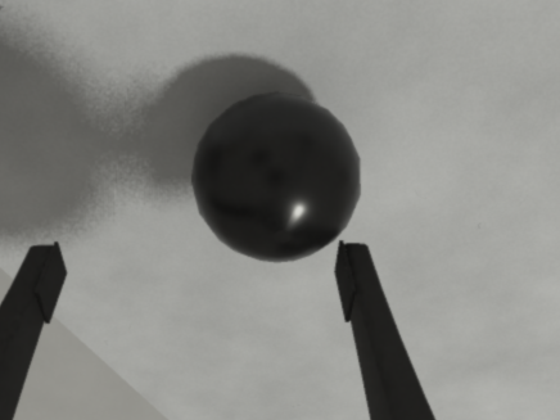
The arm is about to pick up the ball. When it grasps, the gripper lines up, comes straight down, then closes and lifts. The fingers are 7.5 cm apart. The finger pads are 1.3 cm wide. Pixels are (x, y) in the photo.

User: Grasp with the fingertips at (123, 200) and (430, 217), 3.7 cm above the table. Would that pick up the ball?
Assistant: No.
